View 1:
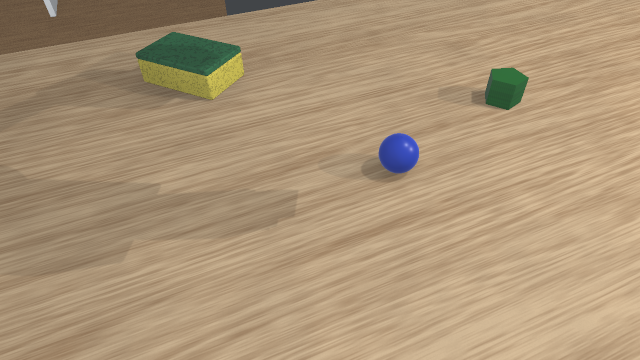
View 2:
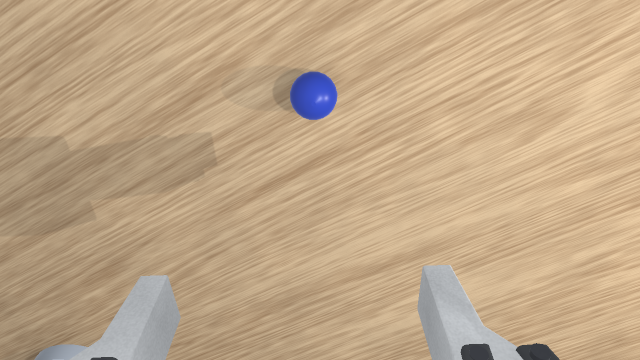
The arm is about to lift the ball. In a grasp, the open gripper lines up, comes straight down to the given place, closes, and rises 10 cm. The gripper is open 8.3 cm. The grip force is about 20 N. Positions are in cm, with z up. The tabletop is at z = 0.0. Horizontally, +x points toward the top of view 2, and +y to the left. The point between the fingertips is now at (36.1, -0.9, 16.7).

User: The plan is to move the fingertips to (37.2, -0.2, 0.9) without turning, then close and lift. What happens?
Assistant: It's held firmly, and lifts cleanly.

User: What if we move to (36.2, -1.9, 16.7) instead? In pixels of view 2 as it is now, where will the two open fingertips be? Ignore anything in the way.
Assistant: (206, 297) and (451, 288)
